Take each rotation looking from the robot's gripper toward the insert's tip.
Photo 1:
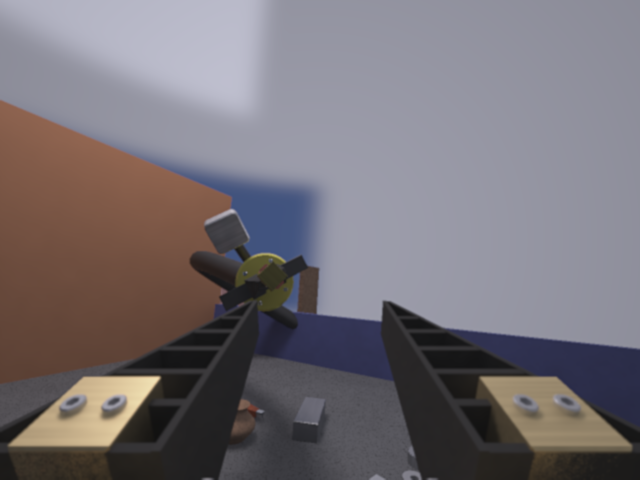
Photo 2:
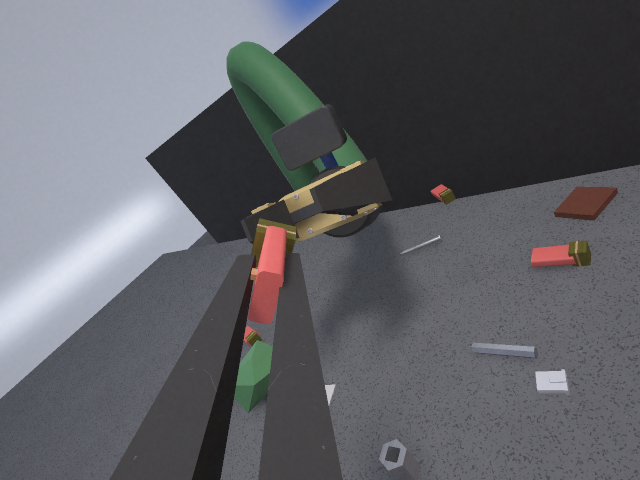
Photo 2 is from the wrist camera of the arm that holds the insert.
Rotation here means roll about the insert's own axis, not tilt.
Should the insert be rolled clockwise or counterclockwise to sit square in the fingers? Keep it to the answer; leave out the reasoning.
counterclockwise
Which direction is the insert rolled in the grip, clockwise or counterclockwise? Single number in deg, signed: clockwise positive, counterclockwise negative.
+16
